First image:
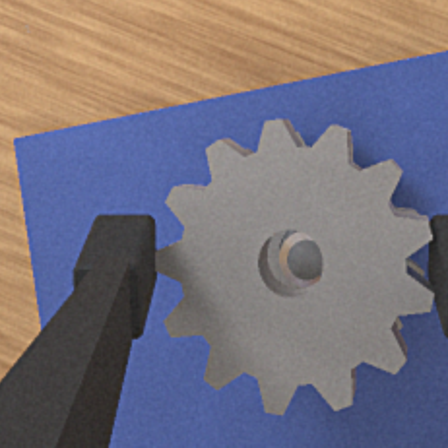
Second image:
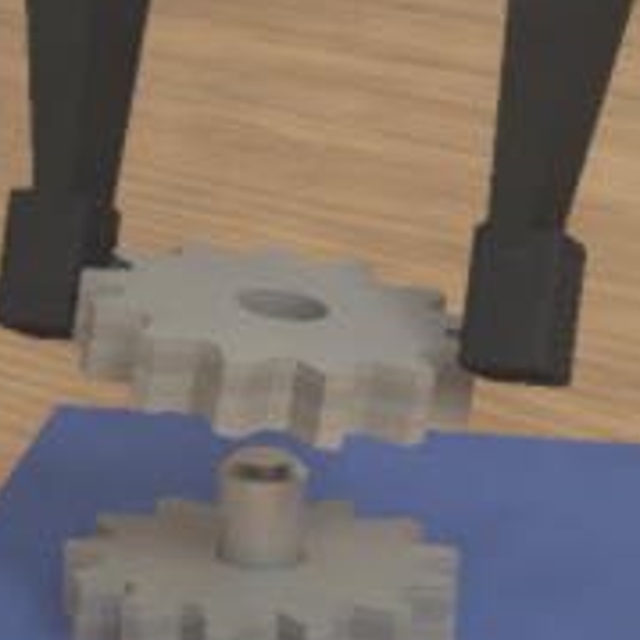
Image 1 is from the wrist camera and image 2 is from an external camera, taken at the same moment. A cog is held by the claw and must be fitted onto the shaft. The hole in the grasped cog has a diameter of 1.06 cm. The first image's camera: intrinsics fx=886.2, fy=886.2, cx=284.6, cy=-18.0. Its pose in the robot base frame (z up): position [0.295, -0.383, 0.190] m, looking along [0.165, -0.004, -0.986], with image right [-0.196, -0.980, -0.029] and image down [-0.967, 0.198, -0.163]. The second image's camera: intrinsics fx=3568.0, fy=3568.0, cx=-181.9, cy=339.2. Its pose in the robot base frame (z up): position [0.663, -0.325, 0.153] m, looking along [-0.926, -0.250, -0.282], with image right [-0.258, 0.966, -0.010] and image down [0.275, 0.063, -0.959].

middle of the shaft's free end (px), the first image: (306, 259)
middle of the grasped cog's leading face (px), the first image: (297, 256)
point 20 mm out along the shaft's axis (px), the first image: (305, 278)
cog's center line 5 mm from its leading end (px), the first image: (293, 260)
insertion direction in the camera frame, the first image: [0.03, 0.16, 0.99]
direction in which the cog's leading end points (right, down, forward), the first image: [0.15, 0.16, 0.98]
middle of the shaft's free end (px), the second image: (263, 456)
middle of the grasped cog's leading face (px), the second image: (271, 375)
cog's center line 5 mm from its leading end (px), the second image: (277, 333)
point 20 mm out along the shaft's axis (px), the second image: (267, 289)
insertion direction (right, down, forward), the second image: [0.01, 0.96, 0.28]
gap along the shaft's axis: 10.6 mm
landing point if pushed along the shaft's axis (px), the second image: (269, 463)
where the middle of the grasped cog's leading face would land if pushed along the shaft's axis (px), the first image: (298, 247)
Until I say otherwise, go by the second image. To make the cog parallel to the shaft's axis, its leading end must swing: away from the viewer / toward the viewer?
toward
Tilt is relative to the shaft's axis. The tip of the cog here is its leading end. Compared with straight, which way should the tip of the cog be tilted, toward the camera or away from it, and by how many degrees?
Toward the camera, 2.1°
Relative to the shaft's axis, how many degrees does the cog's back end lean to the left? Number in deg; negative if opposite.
-6.9
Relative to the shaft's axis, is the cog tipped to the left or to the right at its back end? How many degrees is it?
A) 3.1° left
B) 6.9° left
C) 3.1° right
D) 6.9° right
D
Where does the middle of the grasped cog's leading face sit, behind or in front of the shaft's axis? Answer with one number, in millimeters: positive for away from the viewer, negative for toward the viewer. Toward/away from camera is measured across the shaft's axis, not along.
-2.5
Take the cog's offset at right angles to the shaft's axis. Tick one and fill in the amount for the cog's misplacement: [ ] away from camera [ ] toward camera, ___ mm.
Toward camera, 2.5 mm
